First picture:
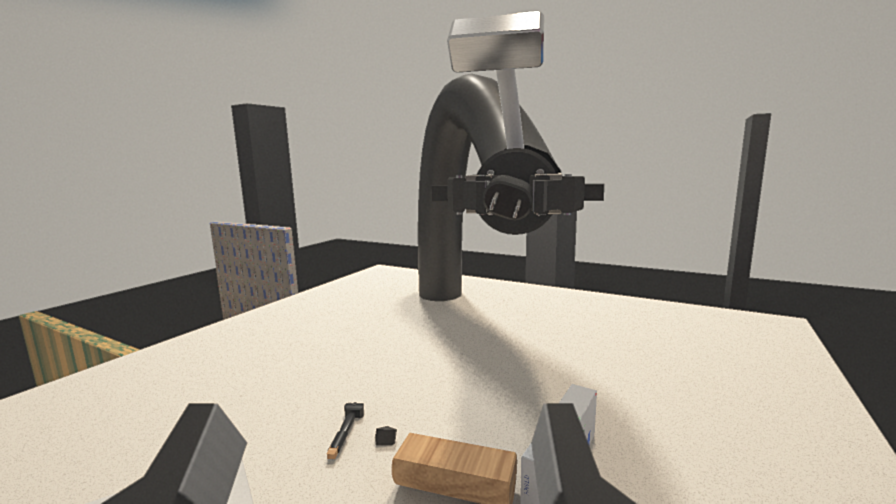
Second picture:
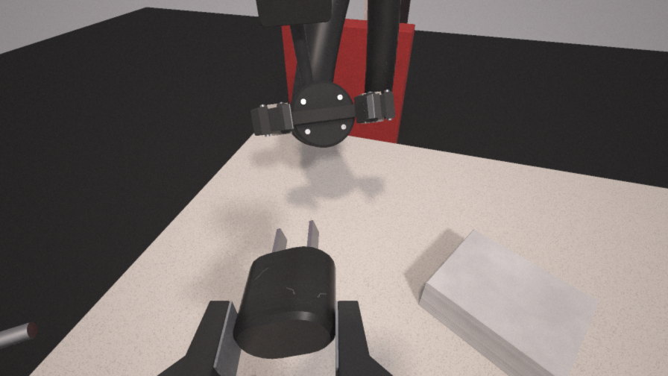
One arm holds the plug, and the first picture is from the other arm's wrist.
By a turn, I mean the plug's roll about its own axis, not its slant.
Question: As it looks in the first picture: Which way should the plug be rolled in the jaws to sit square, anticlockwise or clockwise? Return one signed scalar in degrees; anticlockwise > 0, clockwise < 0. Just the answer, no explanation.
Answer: 18
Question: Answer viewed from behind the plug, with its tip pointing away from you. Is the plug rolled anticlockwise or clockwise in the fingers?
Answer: Anticlockwise
